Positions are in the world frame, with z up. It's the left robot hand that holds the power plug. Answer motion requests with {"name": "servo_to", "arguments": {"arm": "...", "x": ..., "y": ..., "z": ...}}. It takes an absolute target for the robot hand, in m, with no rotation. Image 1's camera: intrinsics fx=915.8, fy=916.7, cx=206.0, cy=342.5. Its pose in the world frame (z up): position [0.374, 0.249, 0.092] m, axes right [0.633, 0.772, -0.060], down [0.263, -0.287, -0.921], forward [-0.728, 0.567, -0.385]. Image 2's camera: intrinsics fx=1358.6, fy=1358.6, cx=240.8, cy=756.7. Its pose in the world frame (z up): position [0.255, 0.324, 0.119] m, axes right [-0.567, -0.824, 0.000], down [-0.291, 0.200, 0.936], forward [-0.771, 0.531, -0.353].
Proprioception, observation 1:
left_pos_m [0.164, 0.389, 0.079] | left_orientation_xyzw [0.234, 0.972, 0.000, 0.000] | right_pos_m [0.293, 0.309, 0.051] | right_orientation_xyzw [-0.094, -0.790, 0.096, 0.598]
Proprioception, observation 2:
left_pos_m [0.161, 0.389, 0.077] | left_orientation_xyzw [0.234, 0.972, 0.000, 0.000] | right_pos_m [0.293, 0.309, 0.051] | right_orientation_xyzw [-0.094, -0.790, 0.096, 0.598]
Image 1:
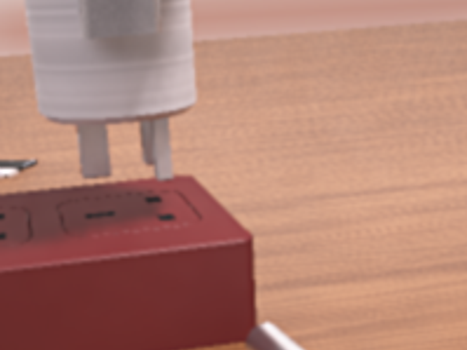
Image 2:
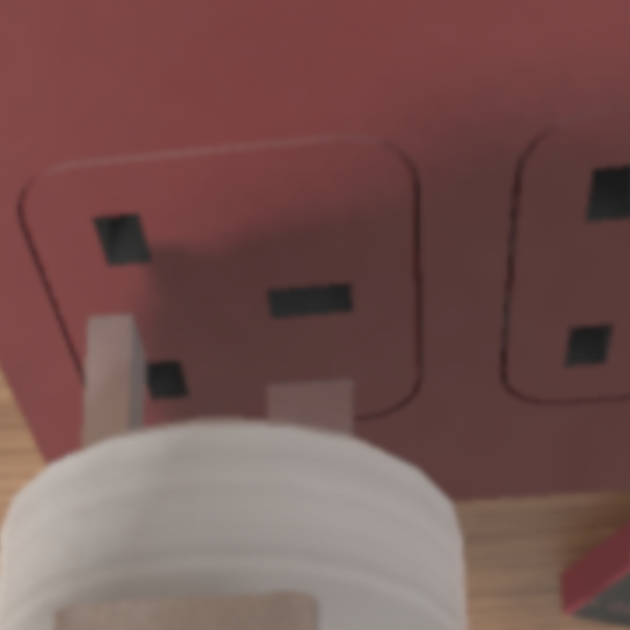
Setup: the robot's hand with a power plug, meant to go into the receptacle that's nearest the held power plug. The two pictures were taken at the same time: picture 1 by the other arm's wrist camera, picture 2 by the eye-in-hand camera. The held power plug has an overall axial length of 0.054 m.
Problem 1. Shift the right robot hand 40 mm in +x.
{"name": "servo_to", "arguments": {"arm": "right", "x": 0.333, "y": 0.309, "z": 0.051}}

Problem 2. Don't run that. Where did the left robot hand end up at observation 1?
[0.164, 0.389, 0.079]

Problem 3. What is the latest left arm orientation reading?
[0.234, 0.972, 0.000, 0.000]

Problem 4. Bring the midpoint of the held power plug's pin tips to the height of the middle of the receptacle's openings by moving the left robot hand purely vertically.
{"name": "servo_to", "arguments": {"arm": "left", "x": 0.161, "y": 0.389, "z": 0.066}}
